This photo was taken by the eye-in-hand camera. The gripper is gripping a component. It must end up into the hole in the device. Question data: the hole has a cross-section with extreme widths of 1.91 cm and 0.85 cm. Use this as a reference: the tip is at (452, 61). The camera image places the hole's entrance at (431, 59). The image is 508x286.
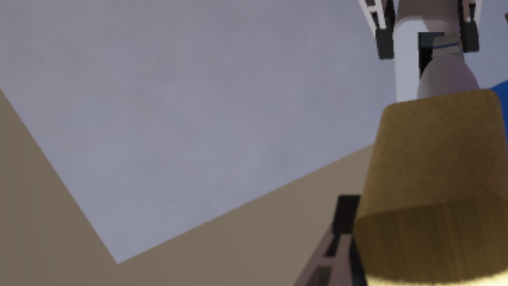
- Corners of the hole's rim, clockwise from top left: (417, 32), (444, 32), (445, 84), (419, 84)
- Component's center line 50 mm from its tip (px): (450, 130)
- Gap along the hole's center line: 0.0025 m
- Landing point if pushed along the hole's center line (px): (452, 58)

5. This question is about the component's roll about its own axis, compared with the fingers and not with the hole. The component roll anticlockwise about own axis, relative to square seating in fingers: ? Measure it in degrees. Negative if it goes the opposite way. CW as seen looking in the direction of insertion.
+11

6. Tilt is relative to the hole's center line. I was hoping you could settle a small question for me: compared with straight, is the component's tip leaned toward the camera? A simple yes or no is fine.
No

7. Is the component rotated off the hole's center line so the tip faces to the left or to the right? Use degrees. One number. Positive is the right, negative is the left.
+1

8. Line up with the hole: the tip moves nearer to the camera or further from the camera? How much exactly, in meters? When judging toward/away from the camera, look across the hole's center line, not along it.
Further, 0.0007 m

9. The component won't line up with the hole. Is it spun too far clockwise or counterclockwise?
It's spun 10° too far counterclockwise.

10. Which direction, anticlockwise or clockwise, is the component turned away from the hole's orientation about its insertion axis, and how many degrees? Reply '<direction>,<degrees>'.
anticlockwise,10

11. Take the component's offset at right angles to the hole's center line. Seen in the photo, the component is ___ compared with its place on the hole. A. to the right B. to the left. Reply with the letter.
A
